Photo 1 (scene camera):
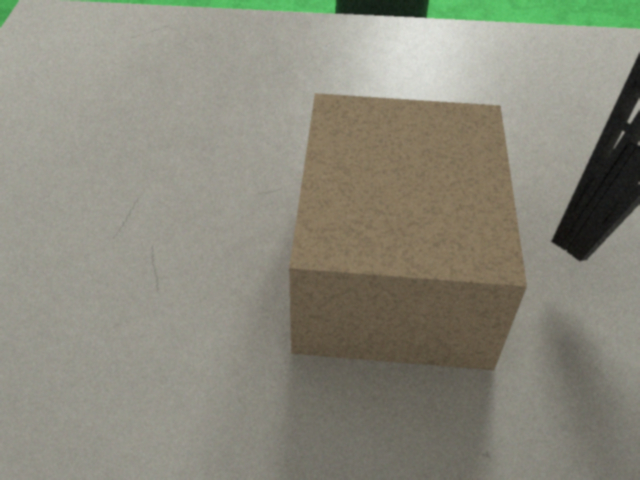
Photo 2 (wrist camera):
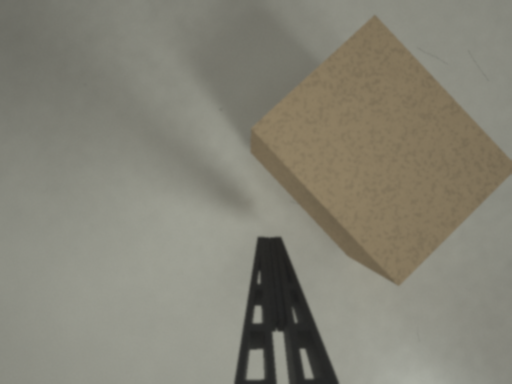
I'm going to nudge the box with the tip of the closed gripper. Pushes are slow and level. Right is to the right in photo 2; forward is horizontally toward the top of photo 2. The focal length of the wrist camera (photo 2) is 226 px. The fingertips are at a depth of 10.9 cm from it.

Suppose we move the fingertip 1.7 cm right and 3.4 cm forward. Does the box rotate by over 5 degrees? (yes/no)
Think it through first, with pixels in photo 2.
The push goes from (269, 242) to (302, 171).
In photo 2, it goes mostly up.
The center of mass is at (358, 158). Projected to the push's height, it's at (351, 161).
The push's line passes left of the center of mass.
Pushing up, left of the center of mass, turns it clockwise.
Answer: yes
